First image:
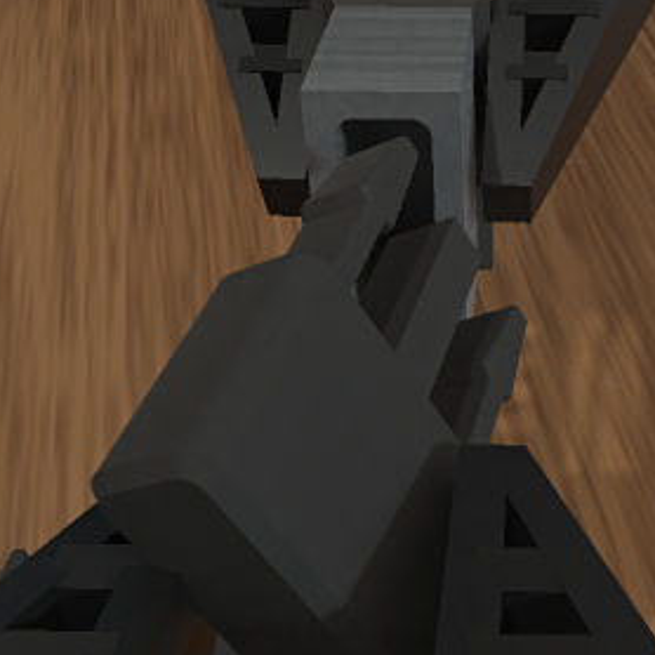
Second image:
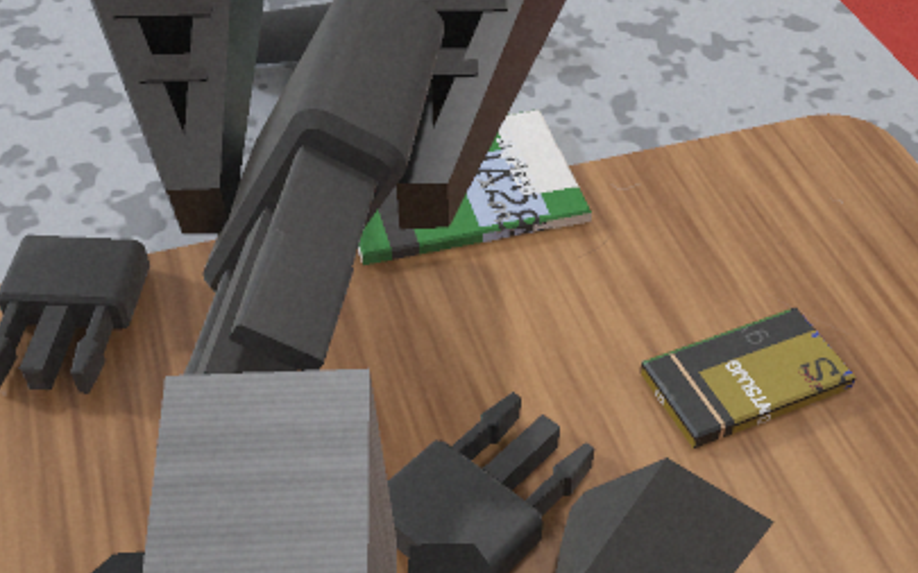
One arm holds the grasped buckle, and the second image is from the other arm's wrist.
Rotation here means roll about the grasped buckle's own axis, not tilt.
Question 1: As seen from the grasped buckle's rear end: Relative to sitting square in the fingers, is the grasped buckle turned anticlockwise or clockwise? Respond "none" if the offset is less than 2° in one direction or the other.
anticlockwise
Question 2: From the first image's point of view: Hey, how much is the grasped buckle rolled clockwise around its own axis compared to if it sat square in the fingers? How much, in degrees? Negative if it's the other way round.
-29
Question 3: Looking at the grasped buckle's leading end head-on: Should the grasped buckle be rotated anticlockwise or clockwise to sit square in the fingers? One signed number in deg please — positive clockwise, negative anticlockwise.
-29
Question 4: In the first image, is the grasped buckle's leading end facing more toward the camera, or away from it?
away
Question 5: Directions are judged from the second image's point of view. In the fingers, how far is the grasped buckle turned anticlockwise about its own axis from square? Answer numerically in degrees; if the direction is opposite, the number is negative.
-29
